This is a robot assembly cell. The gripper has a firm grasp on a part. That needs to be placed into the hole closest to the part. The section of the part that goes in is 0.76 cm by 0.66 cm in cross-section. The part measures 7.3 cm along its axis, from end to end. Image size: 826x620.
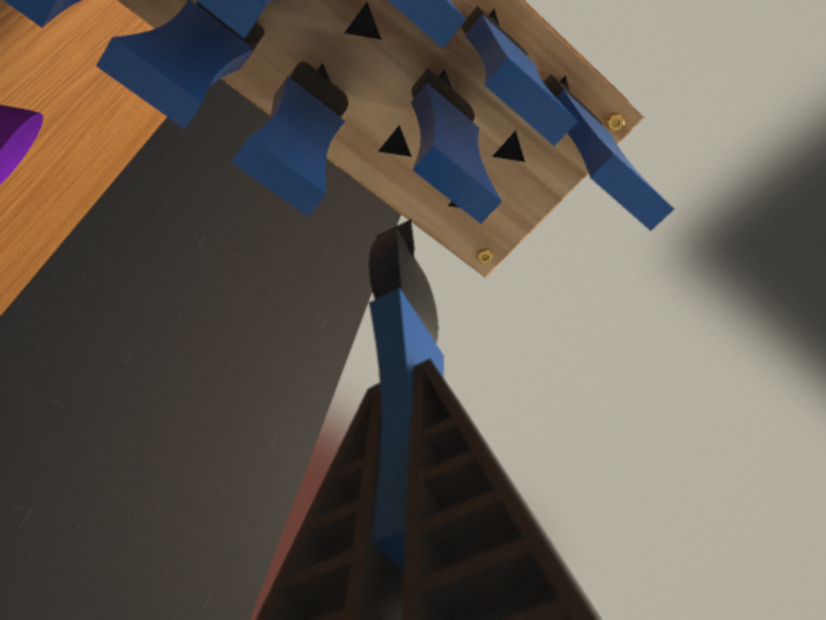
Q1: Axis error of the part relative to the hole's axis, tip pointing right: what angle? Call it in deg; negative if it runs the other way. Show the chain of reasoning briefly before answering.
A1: Tip at [399, 235]
30 mm back along its center line: [407, 329]
If it were straight, that would be at [397, 316]
The difference has a component of 10.4 px right
At about 6.32 px/mm, that's 10.4 / 6.32 = 1.6 mm
Its tail end leans asin(1.6 / 30) = 3° that way, so its tip points left
Final answer: -3
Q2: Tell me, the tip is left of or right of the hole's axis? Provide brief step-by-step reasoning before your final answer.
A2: Tip at [399, 235], hole at [396, 144]
Gap along the axis ≈ 52.5 mm
Pushed straight in, it lands at [400, 148]
Its miss has a component of 4.6 px right
Scale that way ≈ 3.87 px/mm
Offset = 4.6 / 3.87 = 1.2 mm
Final answer: right
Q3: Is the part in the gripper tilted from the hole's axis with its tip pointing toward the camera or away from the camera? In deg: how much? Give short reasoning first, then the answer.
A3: If it were straight, the part would be seen about 25° from end-on
It's seen about 30° from end-on
Its tail end leans 30 - 25 = 5° away from the camera, so its tip points toward the camera
Final answer: toward, 5 degrees
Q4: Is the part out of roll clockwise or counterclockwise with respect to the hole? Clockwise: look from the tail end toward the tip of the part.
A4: clockwise
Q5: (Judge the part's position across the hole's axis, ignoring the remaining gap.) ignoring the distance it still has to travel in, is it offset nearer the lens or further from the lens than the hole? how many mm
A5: further from the lens, 1.1 mm
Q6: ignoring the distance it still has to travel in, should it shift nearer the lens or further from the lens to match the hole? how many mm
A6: nearer the lens, 1.1 mm
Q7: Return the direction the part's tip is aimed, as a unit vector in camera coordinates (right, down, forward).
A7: [-0.06, -0.59, 0.81]
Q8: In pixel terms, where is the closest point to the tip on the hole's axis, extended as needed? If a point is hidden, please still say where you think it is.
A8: [393, 229]
